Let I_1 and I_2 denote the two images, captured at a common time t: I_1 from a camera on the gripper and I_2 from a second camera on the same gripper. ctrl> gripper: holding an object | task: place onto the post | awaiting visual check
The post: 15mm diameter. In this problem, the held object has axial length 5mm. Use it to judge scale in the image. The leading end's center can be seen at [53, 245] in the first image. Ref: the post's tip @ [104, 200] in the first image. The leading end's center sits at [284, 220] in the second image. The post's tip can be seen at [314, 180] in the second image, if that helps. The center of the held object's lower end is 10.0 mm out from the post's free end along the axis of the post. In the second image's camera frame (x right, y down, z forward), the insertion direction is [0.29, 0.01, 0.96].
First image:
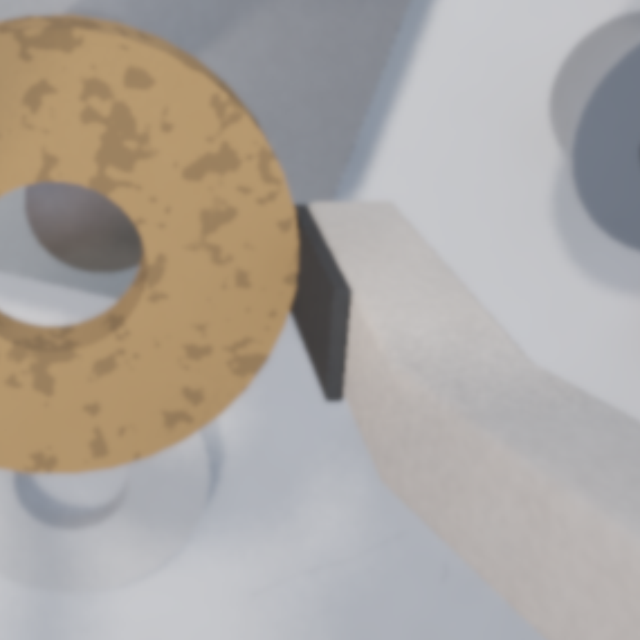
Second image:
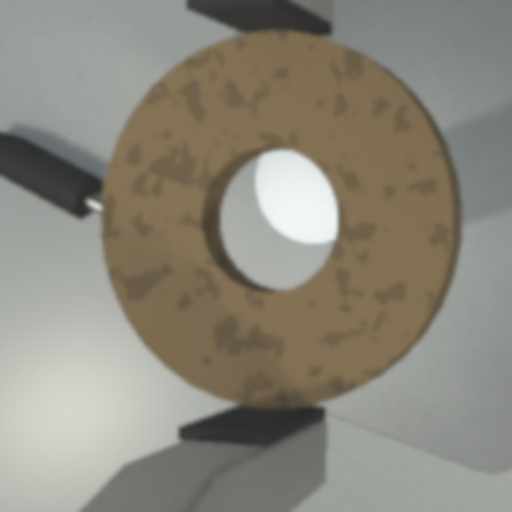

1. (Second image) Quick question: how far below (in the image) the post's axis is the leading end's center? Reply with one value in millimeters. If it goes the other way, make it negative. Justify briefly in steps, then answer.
Leading end at [284, 220], post at [314, 180]
Gap along the axis ≈ 10.0 mm
Pushed straight on, it lands at [314, 220]
Its miss has a component of 40.5 px down in the image
Scale that way ≈ 8.34 px/mm
Offset = 40.5 / 8.34 = 4.9 mm
Answer: 4.9
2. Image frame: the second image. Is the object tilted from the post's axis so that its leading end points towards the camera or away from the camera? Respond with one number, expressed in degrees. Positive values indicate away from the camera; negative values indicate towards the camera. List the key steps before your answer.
If it were straight, the object would be seen about 21° from end-on
It's seen about 21° from end-on
Its back end leans 21 - 21 = 0°
Answer: 0
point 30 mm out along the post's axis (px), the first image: [123, 351]
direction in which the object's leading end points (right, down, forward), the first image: [0.02, -0.42, 0.91]
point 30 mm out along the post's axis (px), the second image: [207, 165]
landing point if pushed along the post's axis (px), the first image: [52, 203]
